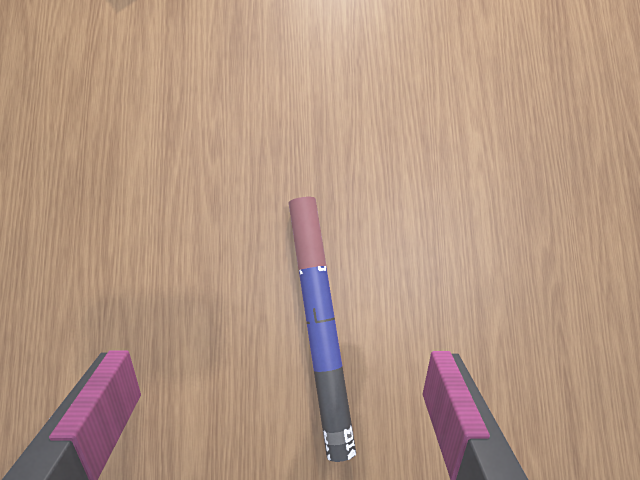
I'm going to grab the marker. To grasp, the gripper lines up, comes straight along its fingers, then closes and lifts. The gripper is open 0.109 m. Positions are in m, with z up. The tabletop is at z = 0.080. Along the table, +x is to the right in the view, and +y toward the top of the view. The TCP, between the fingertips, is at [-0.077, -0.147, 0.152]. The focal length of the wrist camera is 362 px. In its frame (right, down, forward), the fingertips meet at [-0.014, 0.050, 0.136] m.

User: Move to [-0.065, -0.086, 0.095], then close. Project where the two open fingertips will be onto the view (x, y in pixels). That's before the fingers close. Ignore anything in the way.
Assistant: [215, 236] and [410, 238]

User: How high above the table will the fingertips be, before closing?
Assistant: 0.015 m

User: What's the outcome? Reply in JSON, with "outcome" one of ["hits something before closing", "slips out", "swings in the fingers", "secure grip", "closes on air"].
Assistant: {"outcome": "secure grip"}

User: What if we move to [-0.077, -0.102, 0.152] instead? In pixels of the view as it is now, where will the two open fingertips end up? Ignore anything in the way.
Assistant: [144, 252] and [421, 254]

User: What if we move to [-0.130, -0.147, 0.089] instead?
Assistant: [92, 348] and [293, 349]

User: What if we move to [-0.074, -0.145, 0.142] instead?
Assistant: [156, 362] and [425, 362]

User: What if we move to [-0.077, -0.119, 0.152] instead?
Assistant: [141, 296] and [423, 298]
